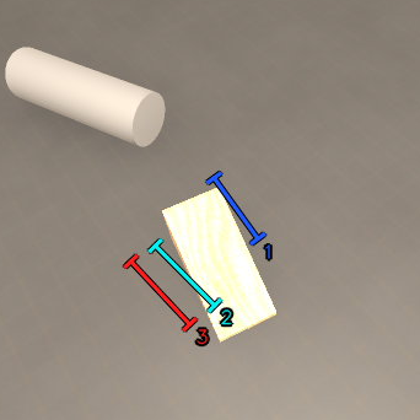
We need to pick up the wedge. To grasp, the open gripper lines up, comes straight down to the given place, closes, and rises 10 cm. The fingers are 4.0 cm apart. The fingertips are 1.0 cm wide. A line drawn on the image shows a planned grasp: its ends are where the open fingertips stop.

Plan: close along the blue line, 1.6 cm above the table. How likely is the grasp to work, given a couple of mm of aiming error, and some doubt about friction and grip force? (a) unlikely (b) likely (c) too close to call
a
